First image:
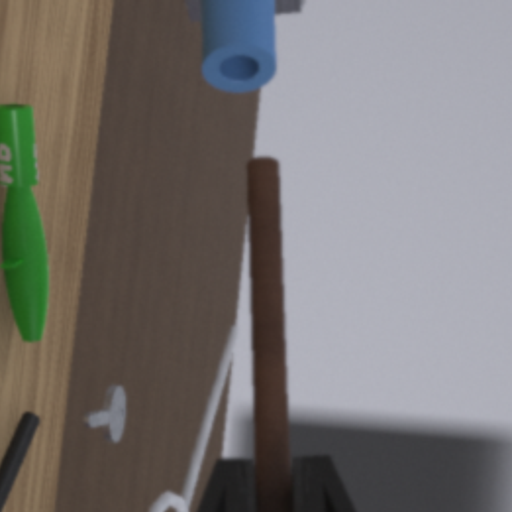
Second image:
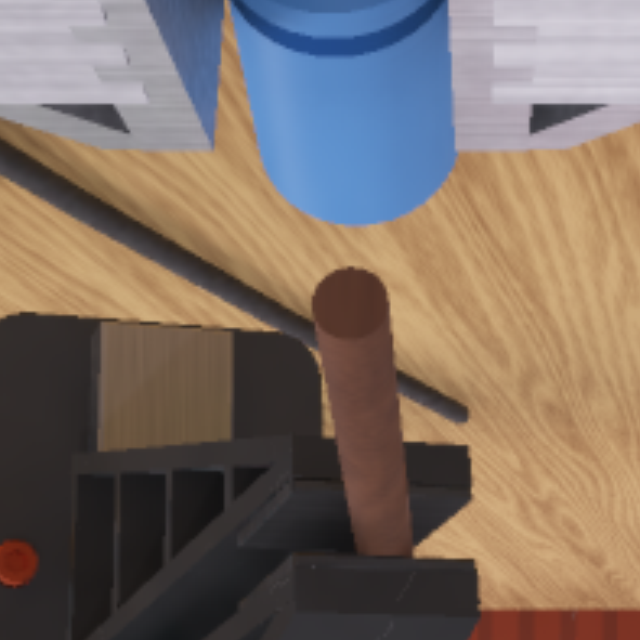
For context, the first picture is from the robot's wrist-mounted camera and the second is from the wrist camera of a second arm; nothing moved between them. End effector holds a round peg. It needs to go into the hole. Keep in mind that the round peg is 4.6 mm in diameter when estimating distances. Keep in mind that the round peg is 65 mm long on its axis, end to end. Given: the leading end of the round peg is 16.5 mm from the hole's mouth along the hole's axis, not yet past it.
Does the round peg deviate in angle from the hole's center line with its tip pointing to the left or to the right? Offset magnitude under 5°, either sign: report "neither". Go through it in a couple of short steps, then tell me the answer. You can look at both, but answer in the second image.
Tip at [350, 303]
50 mm back along its center line: [383, 539]
If it were straight, that would be at [383, 539]
The difference has a component of 0.0 px to the left
At about 12.58 px/mm, that's 0.0 / 12.58 = 0.0 mm
Its rear end leans asin(0.0 / 50) = 0° that way
=> neither
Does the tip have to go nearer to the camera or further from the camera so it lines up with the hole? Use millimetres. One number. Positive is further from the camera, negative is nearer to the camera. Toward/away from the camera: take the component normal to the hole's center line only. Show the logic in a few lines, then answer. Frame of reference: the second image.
The second image: tip at [350, 303], hole at [359, 132]
The first image: tip at [263, 165], hole at [239, 69]
Let g be the gap along the axis, d the offset away from the second image's camera, and s the offset to the right in the second image
s ≈ -1.7 mm
In the second image it looks 9.9 mm out along the axis: 0.45 g - 0.89 d - 0.02 s = 9.9
In the first image it looks 12.4 mm out along the axis: 0.81 g - 0.04 d + 0.59 s = 12.4
Solving: g = 16.4 mm, d = -2.8 mm
=> 2.8
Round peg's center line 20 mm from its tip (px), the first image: [267, 299]
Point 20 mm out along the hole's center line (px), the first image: [242, 194]
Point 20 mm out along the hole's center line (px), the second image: [375, 277]
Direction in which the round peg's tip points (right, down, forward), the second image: [0.00, -0.52, -0.86]
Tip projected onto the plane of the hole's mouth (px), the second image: [333, 184]
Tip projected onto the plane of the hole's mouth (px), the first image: [259, 61]
